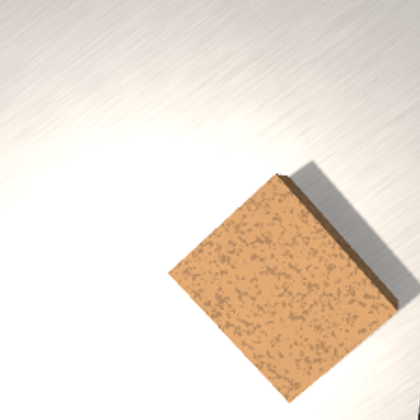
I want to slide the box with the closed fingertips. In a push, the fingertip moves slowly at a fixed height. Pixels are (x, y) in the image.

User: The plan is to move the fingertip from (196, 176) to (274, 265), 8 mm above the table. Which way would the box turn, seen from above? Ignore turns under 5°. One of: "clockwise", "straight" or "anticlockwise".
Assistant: straight
